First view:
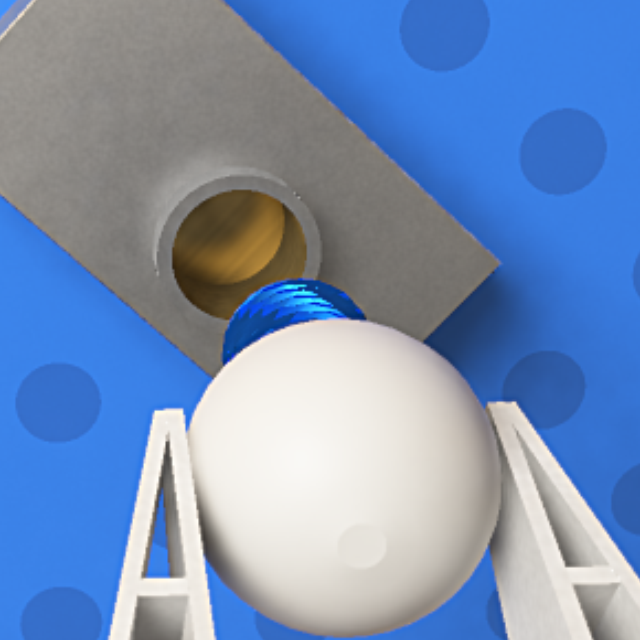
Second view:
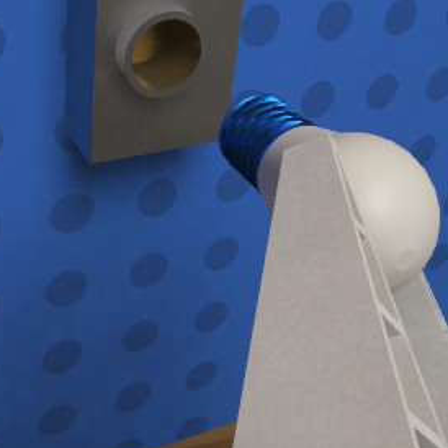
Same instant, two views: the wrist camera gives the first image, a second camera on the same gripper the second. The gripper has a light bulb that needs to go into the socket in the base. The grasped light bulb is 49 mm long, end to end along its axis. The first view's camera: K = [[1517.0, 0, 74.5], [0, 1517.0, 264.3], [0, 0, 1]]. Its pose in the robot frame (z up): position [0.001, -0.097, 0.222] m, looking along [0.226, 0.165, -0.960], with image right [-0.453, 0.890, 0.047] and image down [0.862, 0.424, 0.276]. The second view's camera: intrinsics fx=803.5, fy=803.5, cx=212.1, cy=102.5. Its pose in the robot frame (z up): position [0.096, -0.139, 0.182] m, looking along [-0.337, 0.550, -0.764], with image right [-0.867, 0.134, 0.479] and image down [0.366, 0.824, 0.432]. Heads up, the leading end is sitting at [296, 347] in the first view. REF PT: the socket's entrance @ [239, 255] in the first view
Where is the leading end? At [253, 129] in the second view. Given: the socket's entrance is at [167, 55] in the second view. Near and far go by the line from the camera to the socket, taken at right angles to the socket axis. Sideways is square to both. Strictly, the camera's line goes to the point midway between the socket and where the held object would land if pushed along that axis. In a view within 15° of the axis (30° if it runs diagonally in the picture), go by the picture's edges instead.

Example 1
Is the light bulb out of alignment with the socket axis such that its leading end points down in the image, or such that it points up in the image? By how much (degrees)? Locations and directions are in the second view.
down, 1°

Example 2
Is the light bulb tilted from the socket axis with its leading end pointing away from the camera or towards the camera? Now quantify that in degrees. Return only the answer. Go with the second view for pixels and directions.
away, 5°

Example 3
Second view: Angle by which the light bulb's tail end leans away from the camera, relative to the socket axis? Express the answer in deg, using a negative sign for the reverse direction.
-5
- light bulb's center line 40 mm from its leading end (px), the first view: [346, 499]
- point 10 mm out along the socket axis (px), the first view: [251, 276]
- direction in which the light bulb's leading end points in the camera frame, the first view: [0.03, -0.27, 0.96]
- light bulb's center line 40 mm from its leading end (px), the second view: [371, 230]
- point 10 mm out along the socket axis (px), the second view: [186, 72]
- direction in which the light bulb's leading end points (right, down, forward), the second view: [-0.44, -0.38, 0.81]
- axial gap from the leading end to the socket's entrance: 38.8 mm
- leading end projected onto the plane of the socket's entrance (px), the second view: [169, 55]
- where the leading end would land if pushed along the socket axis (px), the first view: [243, 253]
